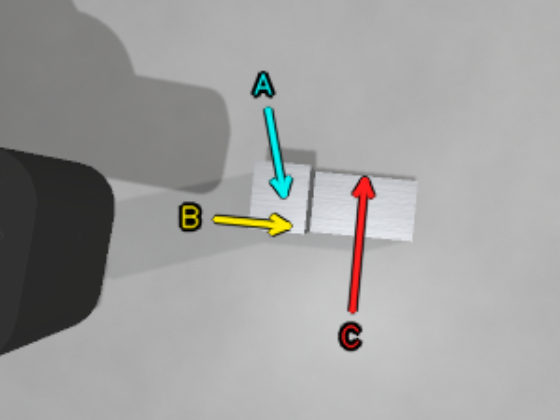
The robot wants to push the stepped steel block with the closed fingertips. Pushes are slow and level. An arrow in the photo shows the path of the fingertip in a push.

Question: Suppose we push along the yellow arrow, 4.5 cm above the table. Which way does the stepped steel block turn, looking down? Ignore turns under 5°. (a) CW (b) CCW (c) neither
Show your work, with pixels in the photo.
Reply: The push goes from [216, 219] to [287, 225].
In the photo, it goes mostly right.
The center of mass is at [314, 201].
The push's line passes below the center of mass.
Pushing right, below the center of mass, turns it counterclockwise.
Answer: b
